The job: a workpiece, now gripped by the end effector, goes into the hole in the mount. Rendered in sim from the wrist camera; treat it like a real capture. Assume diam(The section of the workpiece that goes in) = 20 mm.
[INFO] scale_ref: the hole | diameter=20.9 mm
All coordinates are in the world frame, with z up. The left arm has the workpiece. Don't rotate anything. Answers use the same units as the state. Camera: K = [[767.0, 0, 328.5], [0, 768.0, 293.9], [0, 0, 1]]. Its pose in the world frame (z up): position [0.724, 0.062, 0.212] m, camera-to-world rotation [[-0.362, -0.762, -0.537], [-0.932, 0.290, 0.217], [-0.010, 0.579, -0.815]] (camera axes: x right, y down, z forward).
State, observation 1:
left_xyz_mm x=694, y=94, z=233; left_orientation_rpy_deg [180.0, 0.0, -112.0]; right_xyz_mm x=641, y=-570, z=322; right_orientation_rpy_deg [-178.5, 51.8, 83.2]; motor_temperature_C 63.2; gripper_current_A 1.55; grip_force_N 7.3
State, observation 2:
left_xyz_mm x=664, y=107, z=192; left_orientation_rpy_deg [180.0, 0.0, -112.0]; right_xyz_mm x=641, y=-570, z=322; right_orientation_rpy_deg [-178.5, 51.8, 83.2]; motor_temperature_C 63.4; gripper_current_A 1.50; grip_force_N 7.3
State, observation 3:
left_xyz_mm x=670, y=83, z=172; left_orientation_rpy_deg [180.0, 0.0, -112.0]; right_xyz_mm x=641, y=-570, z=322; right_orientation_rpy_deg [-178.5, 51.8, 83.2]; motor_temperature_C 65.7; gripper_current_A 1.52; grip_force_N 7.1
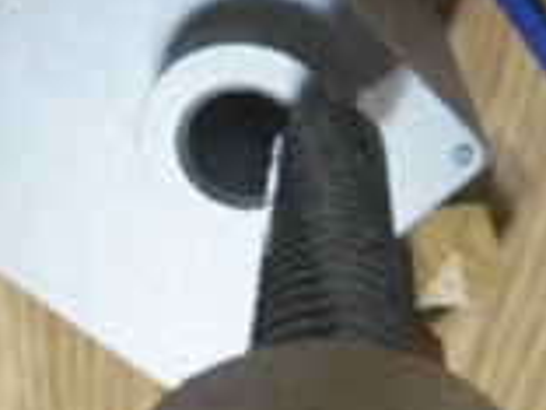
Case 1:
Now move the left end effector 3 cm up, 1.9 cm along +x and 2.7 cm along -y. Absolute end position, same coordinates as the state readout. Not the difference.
x=689, y=56, z=202
